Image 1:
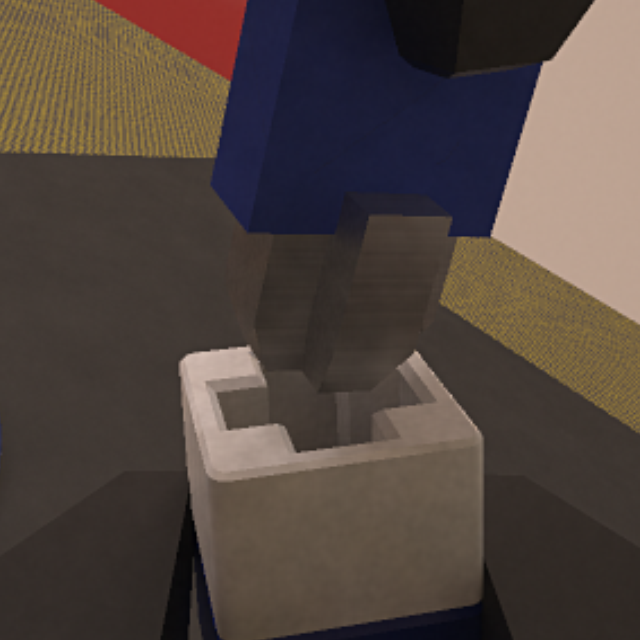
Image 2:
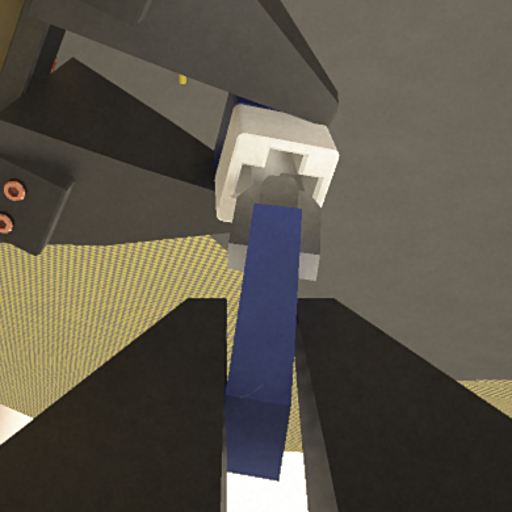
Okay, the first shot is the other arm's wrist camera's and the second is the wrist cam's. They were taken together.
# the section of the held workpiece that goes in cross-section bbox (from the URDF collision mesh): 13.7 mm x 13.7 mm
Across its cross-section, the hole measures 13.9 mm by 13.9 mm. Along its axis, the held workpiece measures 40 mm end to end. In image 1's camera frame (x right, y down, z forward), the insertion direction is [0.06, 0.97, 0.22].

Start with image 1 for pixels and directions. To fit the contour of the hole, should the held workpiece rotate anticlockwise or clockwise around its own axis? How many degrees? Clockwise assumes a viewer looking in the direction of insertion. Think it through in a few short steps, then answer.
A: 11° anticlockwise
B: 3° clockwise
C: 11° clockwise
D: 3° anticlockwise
Across its leading end, its midline runs from x=254, y=354 to x=373, y=350
Matched to the hole, that would run from x=251, y=347 to x=378, y=358
So it's rolled about 11° anticlockwise
So: C

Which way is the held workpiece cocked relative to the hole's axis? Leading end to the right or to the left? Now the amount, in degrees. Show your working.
Leading end at x=315, y=352
20 mm back along its center line: x=382, y=86
If it were straight, that would be at x=303, y=74
The difference has a component of 77.0 px to the right
At about 15.42 px/mm, that's 77.0 / 15.42 = 5.0 mm
Its tail end leans asin(5.0 / 20) = 14° that way, so its leading end points to the left
So: 14° left

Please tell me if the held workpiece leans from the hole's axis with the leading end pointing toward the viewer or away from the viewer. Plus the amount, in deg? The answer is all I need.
5° away
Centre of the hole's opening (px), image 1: x=317, y=391
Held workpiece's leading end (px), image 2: x=279, y=196
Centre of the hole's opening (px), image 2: x=276, y=187
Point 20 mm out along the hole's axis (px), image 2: x=293, y=263
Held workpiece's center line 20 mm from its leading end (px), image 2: x=269, y=295
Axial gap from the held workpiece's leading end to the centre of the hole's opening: 3.0 mm
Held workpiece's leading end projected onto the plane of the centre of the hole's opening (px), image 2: x=277, y=187
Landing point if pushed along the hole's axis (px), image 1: x=317, y=391

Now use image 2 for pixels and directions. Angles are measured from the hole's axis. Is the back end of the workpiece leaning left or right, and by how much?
Left, 13°

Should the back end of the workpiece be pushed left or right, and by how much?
Right, 13°

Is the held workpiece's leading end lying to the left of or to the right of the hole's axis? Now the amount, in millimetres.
0.0 mm
